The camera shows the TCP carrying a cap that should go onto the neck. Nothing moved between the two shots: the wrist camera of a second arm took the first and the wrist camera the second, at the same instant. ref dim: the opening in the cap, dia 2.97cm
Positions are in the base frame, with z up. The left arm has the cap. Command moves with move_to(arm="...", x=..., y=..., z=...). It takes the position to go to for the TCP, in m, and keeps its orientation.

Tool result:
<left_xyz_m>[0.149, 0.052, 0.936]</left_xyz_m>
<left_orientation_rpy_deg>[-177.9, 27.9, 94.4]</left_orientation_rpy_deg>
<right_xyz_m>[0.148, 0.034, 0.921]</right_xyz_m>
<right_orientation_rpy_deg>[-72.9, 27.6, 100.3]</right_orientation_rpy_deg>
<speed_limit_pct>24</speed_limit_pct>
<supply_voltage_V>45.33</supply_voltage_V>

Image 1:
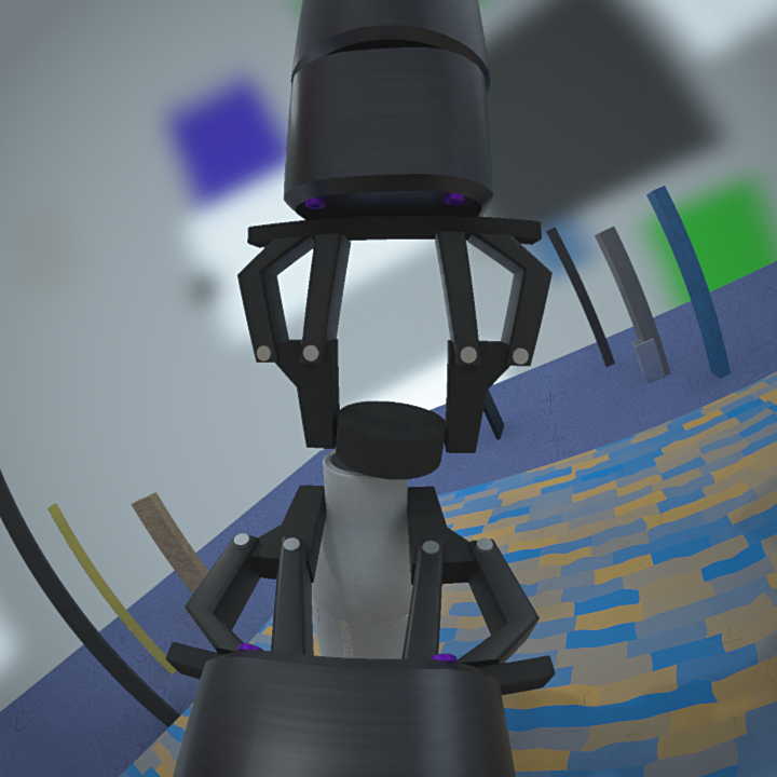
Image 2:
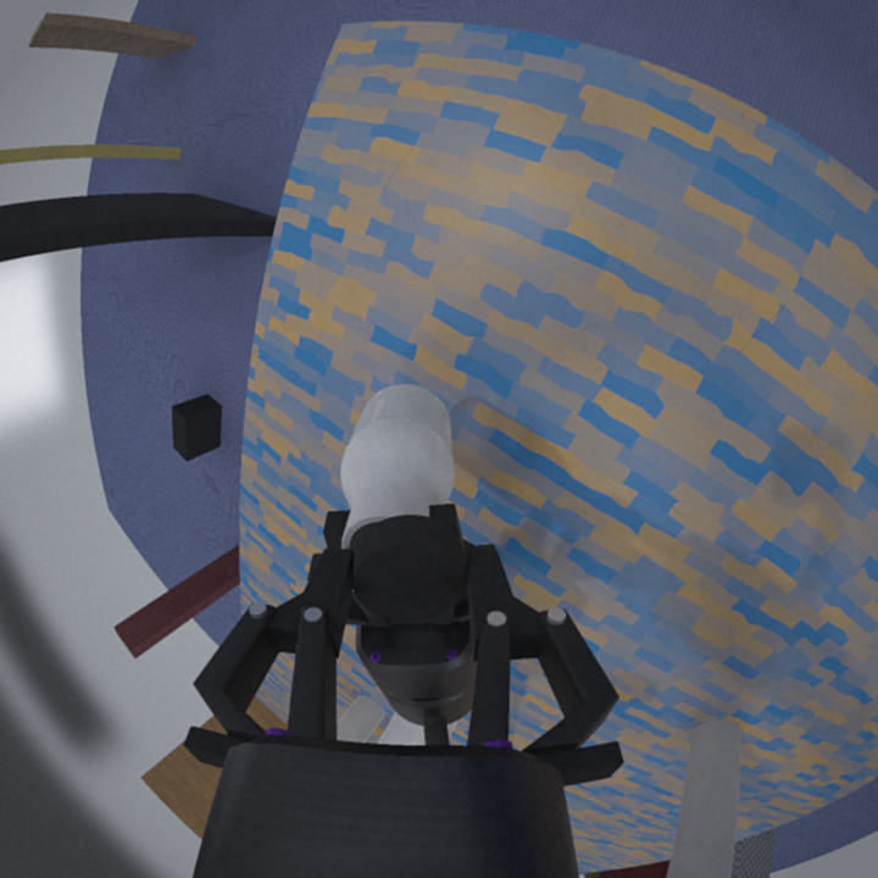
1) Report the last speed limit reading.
24%
